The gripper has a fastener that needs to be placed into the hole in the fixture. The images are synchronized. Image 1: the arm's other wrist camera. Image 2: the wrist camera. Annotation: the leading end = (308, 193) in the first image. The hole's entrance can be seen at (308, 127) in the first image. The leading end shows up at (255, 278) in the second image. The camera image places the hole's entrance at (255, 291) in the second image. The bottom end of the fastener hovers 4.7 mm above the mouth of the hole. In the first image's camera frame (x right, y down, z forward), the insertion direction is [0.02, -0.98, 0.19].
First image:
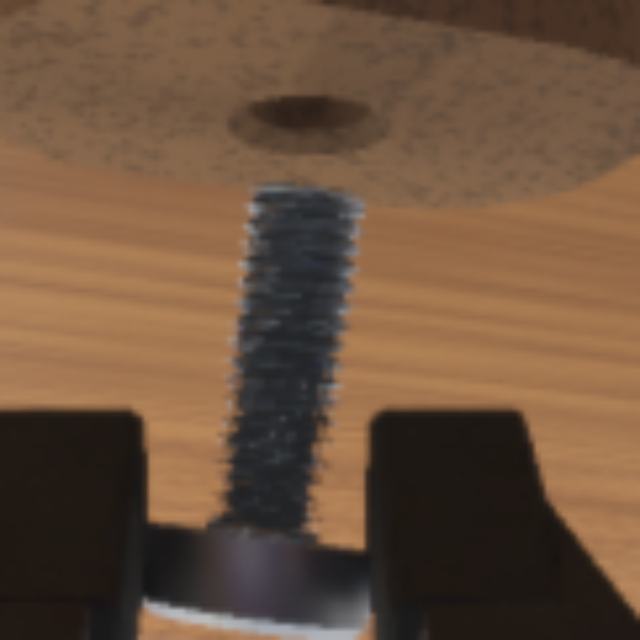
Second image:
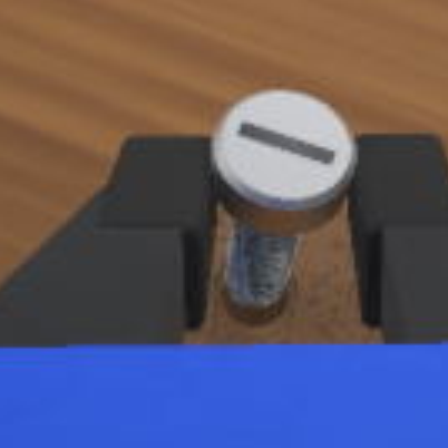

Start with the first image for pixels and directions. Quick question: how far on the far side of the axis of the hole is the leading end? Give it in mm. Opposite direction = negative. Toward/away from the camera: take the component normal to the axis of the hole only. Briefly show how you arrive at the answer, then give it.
The first image: leading end at (308, 193), hole at (308, 127)
The second image: leading end at (255, 278), hole at (255, 291)
Let g be the gap along the axis, d the offset away from the first image's camera, and s the offset to the right in the first image
s ≈ 0.1 mm
In the first image it looks 4.3 mm out along the axis: 0.94 g + 0.35 d = 4.3
In the second image it looks 1.5 mm out along the axis: 0.34 g + 0.94 d - 0.01 s = 1.5
Solving: g = 4.6 mm, d = -0.1 mm
Answer: -0.1
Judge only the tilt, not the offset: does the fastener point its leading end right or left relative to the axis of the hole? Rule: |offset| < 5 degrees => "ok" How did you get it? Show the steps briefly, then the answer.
Leading end at (308, 193)
20 mm back along its center line: (268, 495)
If it were straight, that would be at (302, 494)
The difference has a component of 35.3 px left
At about 15.41 px/mm, that's 35.3 / 15.41 = 2.3 mm
Its back end leans asin(2.3 / 20) = 7° that way, so its leading end points right
Answer: right
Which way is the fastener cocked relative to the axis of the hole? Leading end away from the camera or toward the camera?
toward
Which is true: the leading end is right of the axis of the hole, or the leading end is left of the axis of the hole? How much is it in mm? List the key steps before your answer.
Leading end at (308, 193), hole at (308, 127)
Gap along the axis ≈ 4.7 mm
Pushed straight in, it lands at (309, 126)
Its miss has a component of 1.3 px right
Scale that way ≈ 14.98 px/mm
Offset = 1.3 / 14.98 = 0.1 mm
Answer: right, 0.1 mm
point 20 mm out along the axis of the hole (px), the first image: (302, 423)
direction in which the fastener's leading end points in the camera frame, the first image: [0.13, -0.99, 0.04]
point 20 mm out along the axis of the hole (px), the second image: (256, 228)
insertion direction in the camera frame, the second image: [-0.04, 0.57, 0.82]
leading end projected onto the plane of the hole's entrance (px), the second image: (255, 291)
